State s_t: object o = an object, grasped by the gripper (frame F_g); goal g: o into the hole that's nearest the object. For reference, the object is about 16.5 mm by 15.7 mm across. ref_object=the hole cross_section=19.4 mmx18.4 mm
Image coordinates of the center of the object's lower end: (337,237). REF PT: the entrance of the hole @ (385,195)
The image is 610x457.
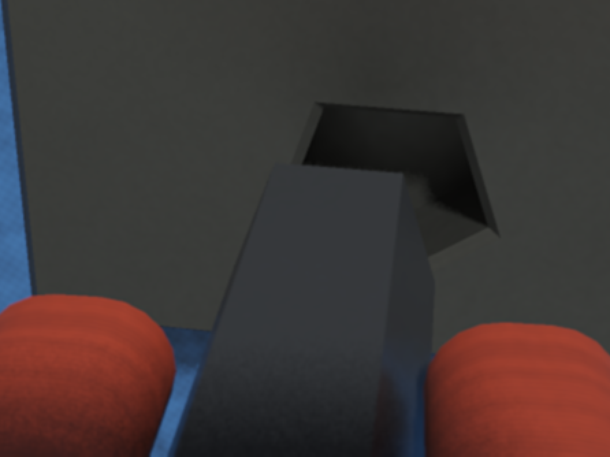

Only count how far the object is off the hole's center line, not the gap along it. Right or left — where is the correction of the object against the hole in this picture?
Right
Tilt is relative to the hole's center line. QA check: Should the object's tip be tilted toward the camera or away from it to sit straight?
The tip should be tilted 3° toward the camera.
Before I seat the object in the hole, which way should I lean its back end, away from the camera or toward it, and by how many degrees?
Away from the camera, by 3 degrees.
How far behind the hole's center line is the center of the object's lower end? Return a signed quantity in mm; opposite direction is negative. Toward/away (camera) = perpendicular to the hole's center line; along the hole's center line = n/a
-2.6
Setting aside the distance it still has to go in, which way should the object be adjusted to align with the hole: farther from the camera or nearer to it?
Farther
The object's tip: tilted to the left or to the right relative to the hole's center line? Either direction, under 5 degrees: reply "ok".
ok
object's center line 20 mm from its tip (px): (300,416)
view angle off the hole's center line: 35 degrees
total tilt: 3 degrees
